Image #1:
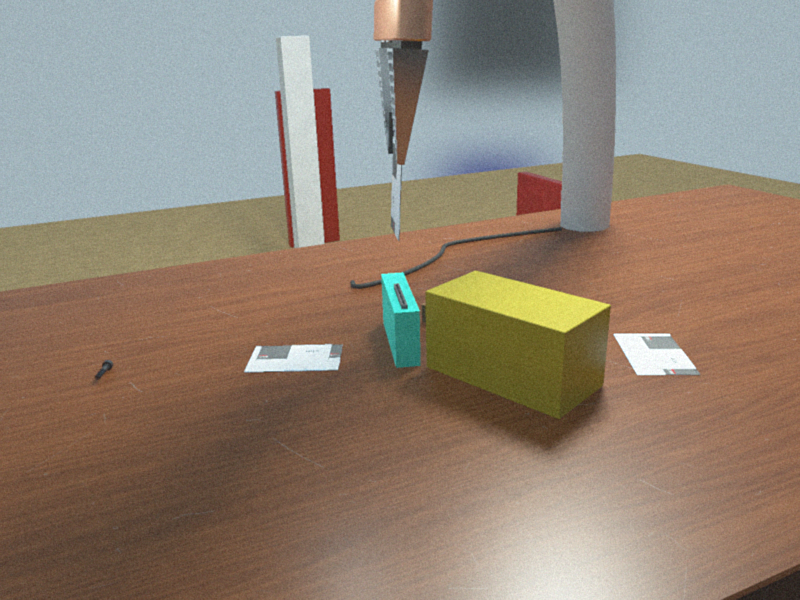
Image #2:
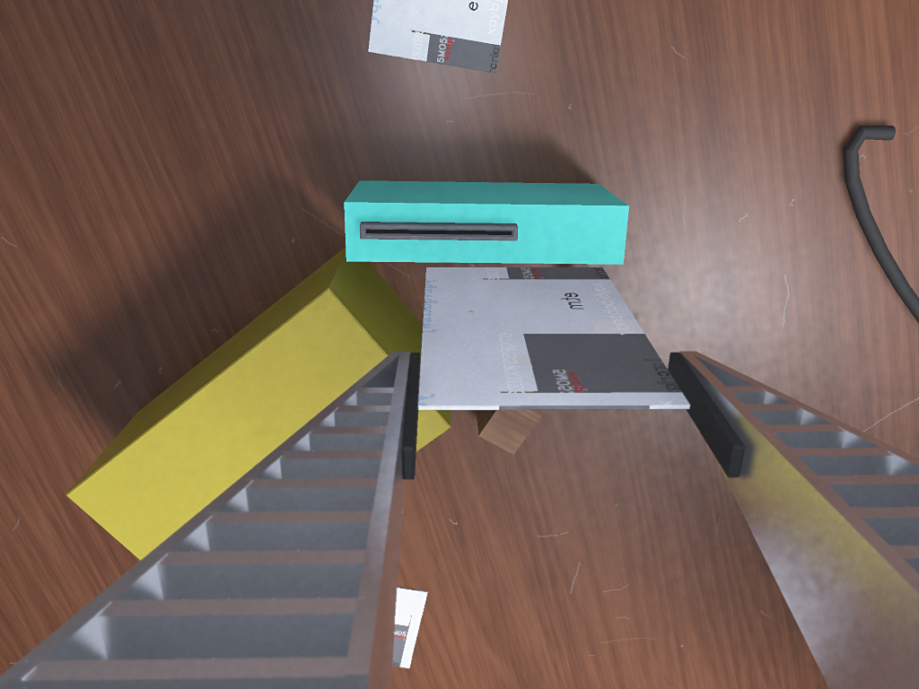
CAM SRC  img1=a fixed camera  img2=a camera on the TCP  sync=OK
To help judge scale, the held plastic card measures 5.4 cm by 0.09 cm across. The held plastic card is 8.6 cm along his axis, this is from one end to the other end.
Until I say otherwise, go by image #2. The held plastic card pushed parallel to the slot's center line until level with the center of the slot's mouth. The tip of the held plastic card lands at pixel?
x=501, y=232
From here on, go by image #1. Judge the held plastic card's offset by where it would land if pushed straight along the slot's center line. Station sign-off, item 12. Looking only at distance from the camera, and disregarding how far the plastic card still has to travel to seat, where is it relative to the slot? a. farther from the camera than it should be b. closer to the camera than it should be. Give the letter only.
a
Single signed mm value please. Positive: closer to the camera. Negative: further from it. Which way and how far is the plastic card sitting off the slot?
-23.1
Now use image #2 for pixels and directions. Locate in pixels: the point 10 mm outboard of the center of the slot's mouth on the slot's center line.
x=438, y=238
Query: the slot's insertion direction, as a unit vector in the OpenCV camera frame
[-0.02, -0.34, 0.94]
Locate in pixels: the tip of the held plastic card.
x=514, y=268
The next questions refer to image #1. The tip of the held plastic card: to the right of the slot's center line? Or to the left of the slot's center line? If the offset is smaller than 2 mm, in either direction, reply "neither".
Left
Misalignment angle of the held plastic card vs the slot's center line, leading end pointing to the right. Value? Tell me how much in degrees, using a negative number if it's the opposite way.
-4
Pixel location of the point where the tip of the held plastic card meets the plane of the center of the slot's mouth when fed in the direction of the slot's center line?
x=396, y=285
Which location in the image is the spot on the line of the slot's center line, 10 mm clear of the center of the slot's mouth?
x=399, y=283
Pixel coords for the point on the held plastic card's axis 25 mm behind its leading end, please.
x=395, y=207
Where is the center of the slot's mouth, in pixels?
x=400, y=293
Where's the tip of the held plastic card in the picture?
x=394, y=233
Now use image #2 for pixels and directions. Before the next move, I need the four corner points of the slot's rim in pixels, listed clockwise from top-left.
x=367, y=229, x=510, y=231, x=510, y=235, x=367, y=233
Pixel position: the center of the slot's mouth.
x=439, y=232
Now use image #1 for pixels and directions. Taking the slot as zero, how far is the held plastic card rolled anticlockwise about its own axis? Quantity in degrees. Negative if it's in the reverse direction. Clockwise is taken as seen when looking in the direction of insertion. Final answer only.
1
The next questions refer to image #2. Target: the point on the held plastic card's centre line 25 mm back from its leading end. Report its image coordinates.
x=523, y=297
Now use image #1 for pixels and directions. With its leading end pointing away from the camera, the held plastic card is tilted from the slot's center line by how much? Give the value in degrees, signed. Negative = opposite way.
-1
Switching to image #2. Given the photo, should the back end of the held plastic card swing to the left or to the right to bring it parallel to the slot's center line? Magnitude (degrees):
0°
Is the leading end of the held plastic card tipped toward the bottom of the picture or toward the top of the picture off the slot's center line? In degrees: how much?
Up, 4°
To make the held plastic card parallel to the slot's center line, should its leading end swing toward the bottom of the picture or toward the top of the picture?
Down
